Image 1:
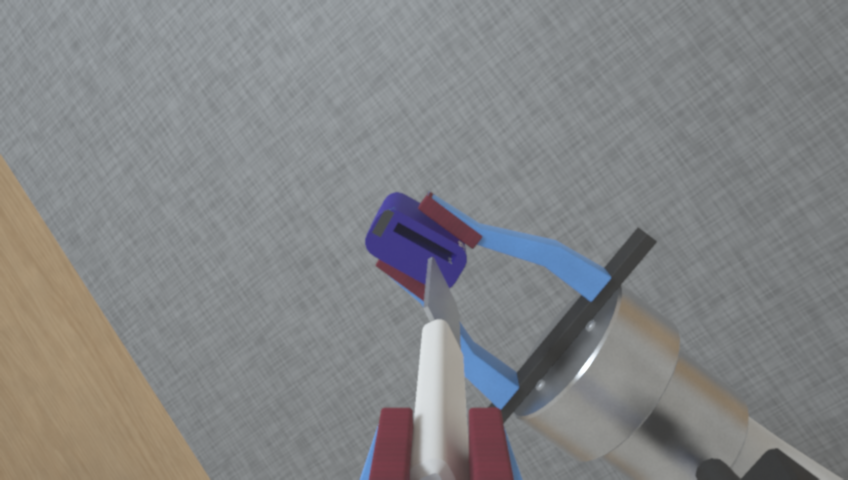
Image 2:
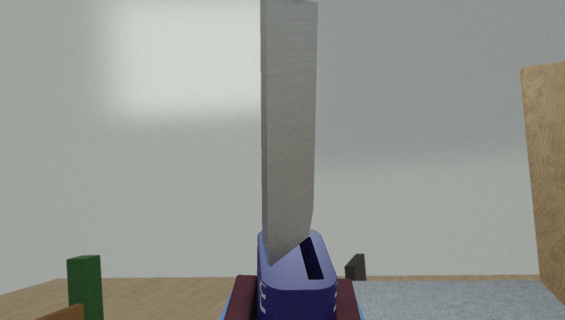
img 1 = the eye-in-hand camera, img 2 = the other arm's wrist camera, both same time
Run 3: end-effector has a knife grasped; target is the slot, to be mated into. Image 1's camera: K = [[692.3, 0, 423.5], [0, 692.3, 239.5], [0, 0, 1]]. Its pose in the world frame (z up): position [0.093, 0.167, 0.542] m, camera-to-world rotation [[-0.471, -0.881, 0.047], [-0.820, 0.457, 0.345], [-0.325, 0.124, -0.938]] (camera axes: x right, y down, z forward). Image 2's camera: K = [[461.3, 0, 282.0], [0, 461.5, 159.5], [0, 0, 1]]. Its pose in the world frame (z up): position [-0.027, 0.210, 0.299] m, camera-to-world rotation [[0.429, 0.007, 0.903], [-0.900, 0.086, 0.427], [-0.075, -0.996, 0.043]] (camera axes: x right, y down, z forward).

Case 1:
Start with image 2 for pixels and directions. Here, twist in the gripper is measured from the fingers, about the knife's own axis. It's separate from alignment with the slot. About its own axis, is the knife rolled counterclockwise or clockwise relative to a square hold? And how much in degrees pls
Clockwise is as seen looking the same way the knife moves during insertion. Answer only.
25 degrees counterclockwise
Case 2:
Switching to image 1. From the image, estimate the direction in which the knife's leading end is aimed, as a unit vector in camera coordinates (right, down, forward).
[0.03, -0.24, 0.97]
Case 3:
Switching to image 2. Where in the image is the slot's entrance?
(309, 256)
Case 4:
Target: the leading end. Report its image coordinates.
(289, 250)
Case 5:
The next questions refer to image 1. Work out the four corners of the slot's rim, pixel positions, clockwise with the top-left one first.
(398, 221), (457, 255), (451, 264), (392, 231)
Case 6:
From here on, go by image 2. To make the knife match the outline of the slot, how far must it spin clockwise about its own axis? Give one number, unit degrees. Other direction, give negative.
-35
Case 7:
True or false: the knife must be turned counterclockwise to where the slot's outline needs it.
True
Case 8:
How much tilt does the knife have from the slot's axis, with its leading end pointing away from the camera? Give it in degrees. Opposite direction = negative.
0
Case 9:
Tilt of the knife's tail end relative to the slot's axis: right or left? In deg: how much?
1 degree left
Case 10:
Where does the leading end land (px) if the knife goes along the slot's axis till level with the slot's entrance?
(288, 278)
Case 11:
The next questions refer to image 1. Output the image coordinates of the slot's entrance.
(425, 243)
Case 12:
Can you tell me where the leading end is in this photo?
(443, 280)
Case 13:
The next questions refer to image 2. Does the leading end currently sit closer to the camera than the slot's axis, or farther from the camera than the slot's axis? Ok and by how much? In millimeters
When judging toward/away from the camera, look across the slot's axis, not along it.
14.2 mm closer
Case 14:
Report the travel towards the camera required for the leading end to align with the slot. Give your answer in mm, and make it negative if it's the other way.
-14.2
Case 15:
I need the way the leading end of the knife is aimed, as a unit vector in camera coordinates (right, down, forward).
[0.00, 0.96, 0.26]
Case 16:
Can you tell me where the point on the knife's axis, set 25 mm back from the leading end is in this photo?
(290, 162)
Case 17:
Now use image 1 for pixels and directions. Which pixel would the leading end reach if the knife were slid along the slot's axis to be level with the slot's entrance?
(443, 274)
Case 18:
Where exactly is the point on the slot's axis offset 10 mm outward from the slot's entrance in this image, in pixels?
(424, 248)
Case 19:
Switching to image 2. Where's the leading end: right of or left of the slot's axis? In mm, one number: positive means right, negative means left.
-5.8
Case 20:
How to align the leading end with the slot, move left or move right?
Right
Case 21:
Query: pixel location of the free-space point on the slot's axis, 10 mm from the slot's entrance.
(311, 226)
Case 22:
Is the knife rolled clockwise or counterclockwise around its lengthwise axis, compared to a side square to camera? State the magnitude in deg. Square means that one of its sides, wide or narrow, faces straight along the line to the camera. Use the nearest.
29 degrees clockwise
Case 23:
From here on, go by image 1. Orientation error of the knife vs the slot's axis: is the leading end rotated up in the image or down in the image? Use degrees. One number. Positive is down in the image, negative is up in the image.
-1
